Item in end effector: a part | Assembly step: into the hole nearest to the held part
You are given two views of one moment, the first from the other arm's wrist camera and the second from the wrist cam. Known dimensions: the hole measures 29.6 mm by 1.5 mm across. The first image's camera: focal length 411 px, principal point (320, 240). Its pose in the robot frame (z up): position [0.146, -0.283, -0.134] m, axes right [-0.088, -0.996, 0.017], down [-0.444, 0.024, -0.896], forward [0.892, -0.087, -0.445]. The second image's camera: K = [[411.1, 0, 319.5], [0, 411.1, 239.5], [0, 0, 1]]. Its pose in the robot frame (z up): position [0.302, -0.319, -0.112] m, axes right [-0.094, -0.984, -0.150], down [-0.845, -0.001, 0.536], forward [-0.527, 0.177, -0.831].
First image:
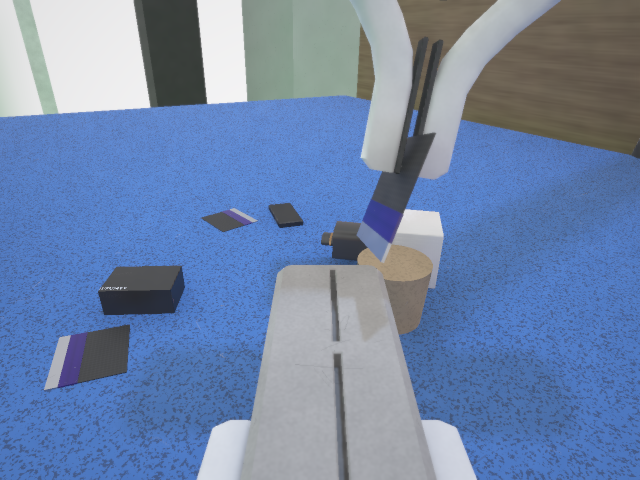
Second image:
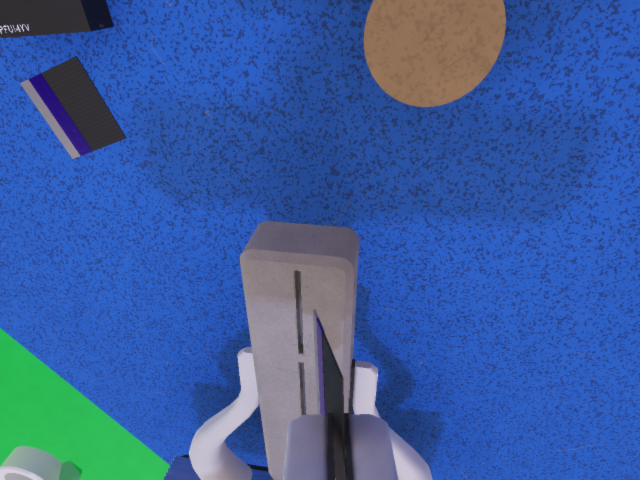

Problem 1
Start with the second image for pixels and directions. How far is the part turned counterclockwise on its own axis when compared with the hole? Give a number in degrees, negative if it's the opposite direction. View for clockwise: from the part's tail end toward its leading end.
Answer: 2
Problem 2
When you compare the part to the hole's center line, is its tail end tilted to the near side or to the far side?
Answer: near side
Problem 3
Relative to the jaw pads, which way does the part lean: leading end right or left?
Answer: left
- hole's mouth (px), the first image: (334, 300)
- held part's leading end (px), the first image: (368, 247)
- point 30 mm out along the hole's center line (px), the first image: (336, 181)
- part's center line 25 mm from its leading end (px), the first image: (410, 140)
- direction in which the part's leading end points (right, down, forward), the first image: [-0.35, 0.92, 0.15]
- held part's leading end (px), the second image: (316, 365)
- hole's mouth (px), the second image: (299, 315)
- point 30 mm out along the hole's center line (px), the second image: (268, 416)
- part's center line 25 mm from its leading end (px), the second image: (342, 444)
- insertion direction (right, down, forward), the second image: [0.17, -0.53, 0.83]
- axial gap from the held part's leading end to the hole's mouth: 14.9 mm
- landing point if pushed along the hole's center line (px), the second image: (326, 321)
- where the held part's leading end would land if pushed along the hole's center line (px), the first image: (364, 301)
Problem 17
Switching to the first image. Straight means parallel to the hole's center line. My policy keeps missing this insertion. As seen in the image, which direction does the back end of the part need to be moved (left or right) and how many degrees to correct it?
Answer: Left, 19 degrees
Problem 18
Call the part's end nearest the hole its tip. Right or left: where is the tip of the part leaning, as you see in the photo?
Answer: left
